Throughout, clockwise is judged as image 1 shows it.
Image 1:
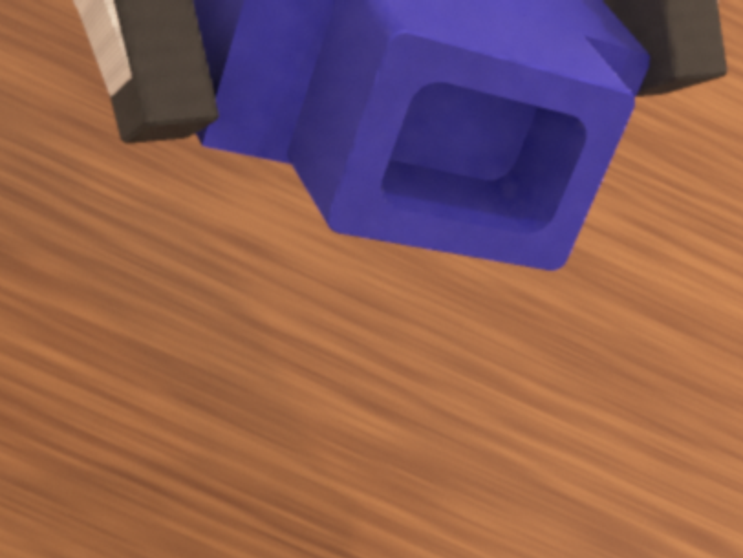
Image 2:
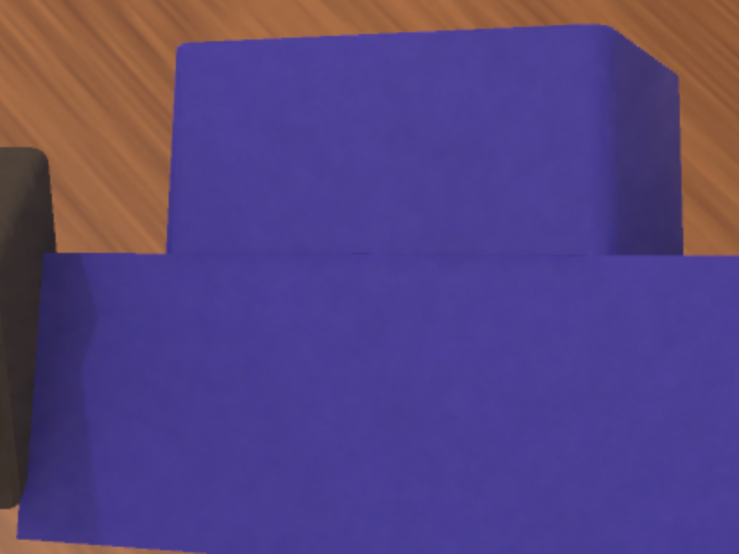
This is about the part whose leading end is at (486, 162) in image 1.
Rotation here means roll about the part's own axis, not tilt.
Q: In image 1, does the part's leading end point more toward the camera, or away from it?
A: Toward
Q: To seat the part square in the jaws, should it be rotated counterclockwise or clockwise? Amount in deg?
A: Counterclockwise, 19 degrees
